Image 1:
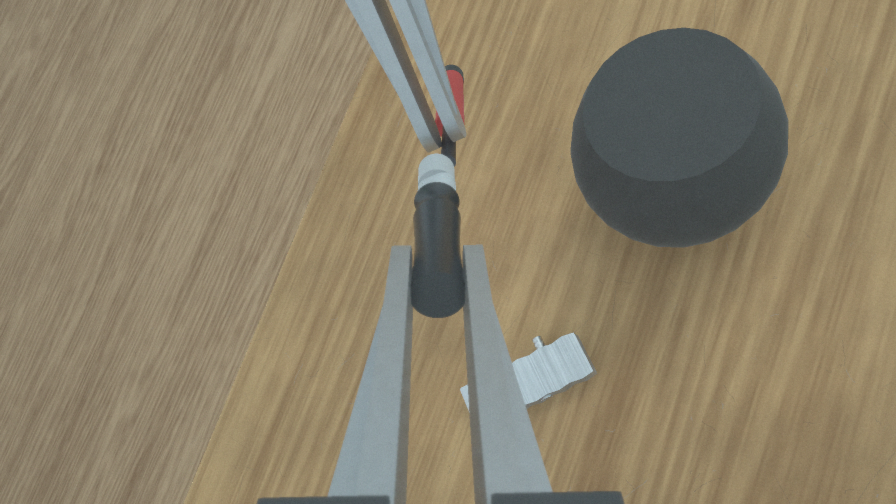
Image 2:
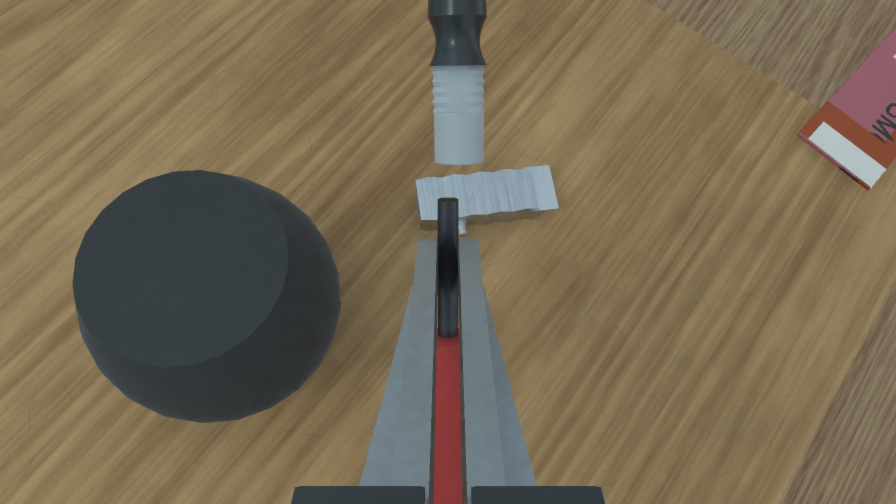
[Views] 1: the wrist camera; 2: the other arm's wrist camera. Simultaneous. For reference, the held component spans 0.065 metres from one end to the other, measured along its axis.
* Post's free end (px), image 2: [447, 199]
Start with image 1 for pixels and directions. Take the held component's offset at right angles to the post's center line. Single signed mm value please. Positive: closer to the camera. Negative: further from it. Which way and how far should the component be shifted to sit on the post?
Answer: -1.4
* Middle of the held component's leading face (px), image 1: [436, 169]
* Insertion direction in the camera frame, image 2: [0.00, 0.95, 0.31]
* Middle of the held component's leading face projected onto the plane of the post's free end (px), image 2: [458, 202]
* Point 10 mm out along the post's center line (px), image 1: [447, 175]
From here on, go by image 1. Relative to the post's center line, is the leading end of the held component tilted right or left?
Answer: Left
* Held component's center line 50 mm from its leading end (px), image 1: [437, 258]
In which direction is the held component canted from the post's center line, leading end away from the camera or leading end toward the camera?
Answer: Toward
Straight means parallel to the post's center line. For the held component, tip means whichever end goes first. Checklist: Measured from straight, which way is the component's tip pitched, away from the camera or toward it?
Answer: The tip is pitched 2° toward the camera.
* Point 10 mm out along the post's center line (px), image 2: [447, 158]
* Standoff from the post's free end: 9.6 mm
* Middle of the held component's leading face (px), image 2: [459, 162]
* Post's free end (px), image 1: [448, 162]
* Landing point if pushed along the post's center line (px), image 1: [437, 157]
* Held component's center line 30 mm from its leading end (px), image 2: [457, 24]
